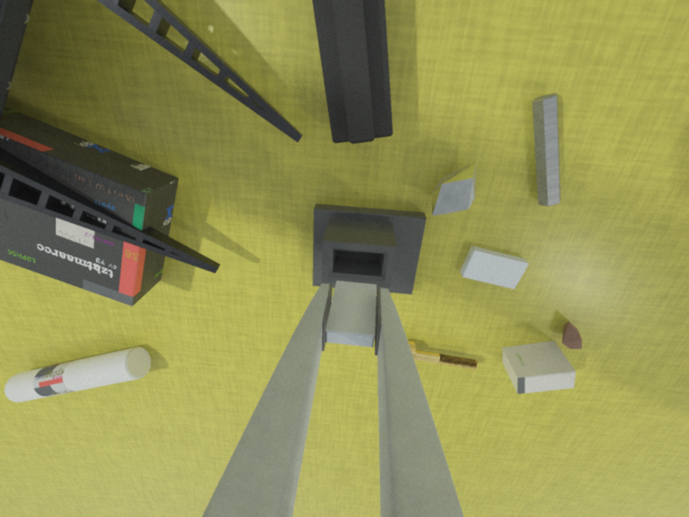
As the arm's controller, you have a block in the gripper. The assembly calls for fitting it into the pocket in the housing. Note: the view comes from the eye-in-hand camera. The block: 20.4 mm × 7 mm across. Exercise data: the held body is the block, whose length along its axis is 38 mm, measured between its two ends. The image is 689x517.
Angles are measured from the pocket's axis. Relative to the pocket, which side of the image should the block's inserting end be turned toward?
Left

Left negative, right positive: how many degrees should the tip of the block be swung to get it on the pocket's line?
-2°

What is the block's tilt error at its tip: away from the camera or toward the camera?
The tip is off by 2° toward the camera.

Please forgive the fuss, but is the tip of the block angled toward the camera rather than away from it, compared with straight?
Yes

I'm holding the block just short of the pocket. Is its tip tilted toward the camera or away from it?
Toward the camera.

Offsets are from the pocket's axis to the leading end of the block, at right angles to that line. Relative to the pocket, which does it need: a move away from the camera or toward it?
toward

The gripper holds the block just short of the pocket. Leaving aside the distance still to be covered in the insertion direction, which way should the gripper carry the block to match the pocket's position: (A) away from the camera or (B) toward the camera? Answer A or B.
B

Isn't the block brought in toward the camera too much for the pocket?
No
